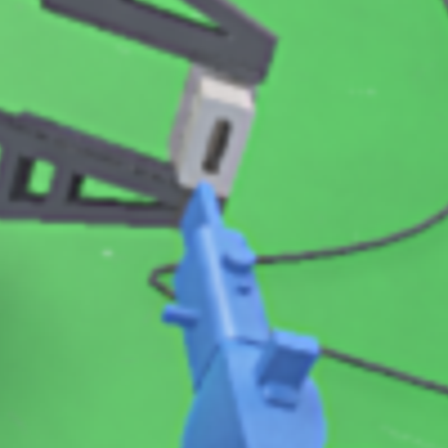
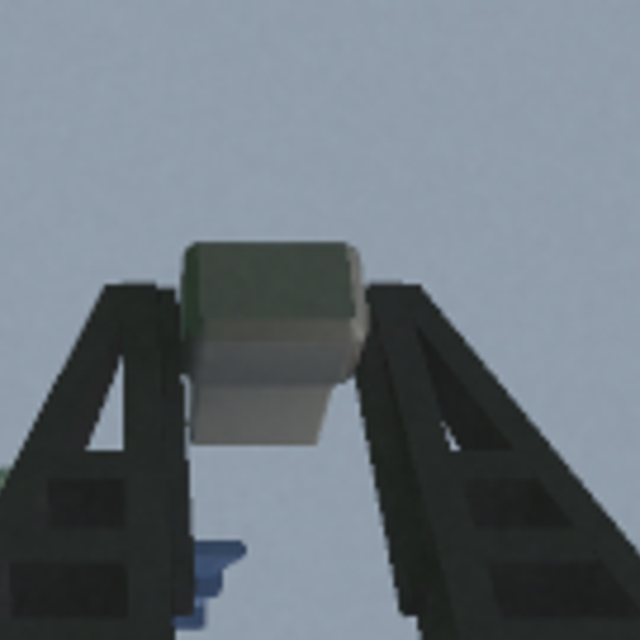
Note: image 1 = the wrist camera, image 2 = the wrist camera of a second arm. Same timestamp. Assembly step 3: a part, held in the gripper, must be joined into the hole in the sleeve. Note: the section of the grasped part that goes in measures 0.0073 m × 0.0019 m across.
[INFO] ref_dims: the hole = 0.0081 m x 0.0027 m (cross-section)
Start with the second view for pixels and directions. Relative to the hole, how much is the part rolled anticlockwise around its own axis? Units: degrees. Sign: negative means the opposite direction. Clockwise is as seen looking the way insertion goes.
-3
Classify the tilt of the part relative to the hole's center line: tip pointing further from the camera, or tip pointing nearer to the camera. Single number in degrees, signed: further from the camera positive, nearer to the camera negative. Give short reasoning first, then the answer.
Tip at [217, 548]
10 mm back along its center line: [191, 565]
If it were straight, that would be at [212, 580]
The difference has a component of 9.5 px further from the camera
At about 7.56 px/mm, that's 9.5 / 7.56 = 1.3 mm
Its tail end leans asin(1.3 / 10) = 7° that way, so its tip points nearer to the camera
So: -7
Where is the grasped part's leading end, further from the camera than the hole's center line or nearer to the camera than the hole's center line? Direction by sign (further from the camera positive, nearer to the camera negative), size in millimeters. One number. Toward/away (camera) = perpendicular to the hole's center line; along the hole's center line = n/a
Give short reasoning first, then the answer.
The second view: tip at [217, 548], hole at [251, 411]
The first view: tip at [196, 205], hole at [216, 147]
Let g be the gap along the axis, d the offset away from the second view's camera, and s the offset to the right in the second view
s ≈ -1.1 mm
In the second view it looks 16.5 mm out along the axis: 0.49 g - 0.87 d - 0.01 s = 16.5
In the first view it looks -3.9 mm across the axis (right is positive): 0.96 d + 0.28 s = -3.9
Solving: g = 27.0 mm, d = -3.7 mm
So: -3.7
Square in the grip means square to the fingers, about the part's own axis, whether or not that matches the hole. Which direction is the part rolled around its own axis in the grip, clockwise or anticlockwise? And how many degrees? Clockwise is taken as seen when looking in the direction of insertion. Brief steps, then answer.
Across its tip, its midline runs from [217, 540] to [218, 556]
Square in the fingers, that would run from [219, 540] to [215, 555]
So it's rolled about 20° clockwise
So: clockwise, 20 degrees
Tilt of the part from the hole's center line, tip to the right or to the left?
right
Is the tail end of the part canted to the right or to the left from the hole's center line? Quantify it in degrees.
left, 17 degrees
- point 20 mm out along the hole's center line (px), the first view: [223, 183]
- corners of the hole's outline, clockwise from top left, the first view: [216, 117], [233, 123], [216, 176], [199, 171]
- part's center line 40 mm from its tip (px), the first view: [243, 412]
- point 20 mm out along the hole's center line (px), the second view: [236, 495]
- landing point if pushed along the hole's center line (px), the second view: [235, 441]
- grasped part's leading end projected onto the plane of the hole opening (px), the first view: [190, 153]
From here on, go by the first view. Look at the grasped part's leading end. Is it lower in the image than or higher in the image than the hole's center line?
lower
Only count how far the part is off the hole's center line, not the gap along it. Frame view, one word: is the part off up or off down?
down
